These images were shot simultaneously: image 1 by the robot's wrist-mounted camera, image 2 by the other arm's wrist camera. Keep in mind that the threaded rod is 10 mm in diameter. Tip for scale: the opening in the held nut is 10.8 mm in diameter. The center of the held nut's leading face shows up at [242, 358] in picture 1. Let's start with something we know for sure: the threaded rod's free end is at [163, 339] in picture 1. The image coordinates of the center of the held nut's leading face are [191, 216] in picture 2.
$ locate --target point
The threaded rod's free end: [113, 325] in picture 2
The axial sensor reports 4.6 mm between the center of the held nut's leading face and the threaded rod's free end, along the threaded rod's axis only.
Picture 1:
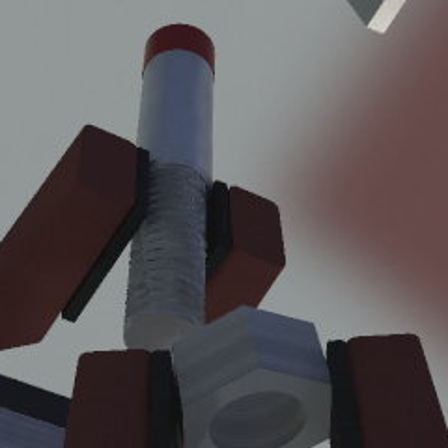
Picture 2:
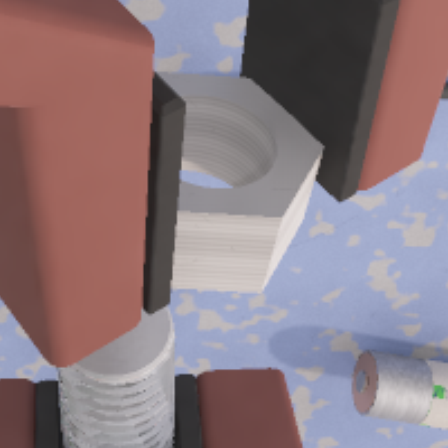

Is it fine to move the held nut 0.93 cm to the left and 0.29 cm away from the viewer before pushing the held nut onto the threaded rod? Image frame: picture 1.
Not yet. Tilt the held nut's rear end 10 deg to the left, pivoting on its leading end. Then make that move, and push it straight on.
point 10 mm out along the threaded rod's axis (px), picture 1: [158, 414]
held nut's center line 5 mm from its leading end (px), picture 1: [251, 395]
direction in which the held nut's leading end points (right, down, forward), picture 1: [-0.16, -0.54, 0.83]
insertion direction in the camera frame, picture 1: [0.02, -0.55, 0.84]
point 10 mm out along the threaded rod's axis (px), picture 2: [110, 247]
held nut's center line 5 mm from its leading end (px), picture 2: [201, 172]
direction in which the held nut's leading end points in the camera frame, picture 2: [-0.12, 0.82, 0.57]
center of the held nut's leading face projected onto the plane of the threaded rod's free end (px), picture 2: [190, 251]
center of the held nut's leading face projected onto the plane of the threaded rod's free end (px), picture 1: [242, 324]

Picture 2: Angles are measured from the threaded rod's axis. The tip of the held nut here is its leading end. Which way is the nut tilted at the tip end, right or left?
Left

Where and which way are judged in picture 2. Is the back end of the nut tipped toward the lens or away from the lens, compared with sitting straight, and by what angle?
Away from the lens, 6°
